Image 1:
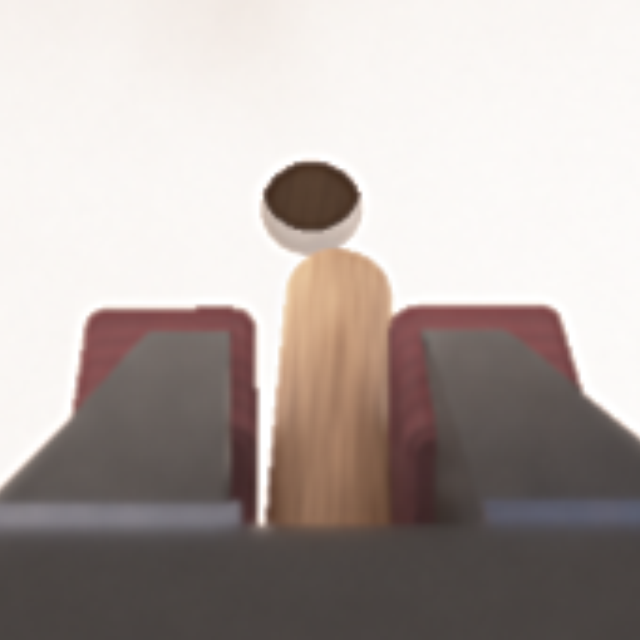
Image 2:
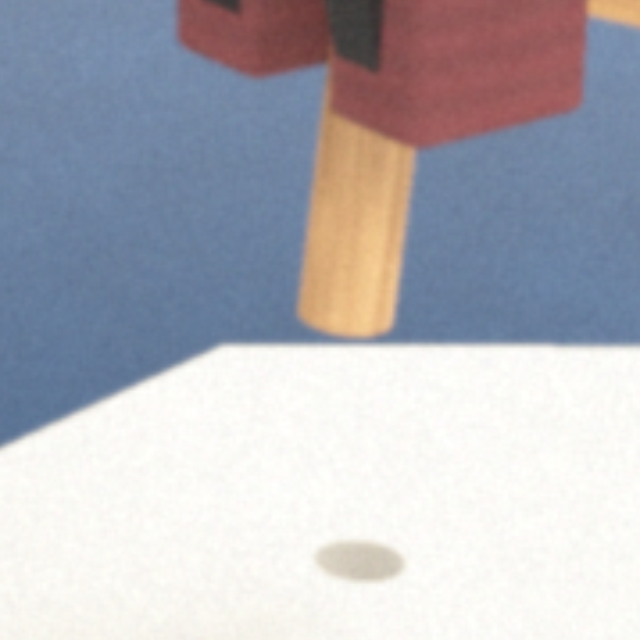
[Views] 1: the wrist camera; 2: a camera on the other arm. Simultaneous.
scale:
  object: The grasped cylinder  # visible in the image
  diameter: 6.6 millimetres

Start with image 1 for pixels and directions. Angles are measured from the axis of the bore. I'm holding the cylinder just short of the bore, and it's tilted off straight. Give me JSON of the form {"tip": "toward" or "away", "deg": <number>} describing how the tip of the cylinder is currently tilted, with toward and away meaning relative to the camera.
{"tip": "toward", "deg": 3}
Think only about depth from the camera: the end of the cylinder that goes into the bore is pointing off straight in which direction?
Toward the camera
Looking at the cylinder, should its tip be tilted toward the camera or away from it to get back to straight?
away
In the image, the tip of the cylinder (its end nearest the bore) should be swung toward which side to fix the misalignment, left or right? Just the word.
left
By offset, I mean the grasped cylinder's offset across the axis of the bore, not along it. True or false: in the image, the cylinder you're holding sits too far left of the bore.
False
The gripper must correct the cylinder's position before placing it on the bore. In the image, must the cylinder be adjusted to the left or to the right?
To the left
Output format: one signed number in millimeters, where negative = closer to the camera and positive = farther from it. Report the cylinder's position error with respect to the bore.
-2
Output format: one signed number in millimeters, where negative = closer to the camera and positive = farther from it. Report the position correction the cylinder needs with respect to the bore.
2
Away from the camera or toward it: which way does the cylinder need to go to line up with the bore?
away
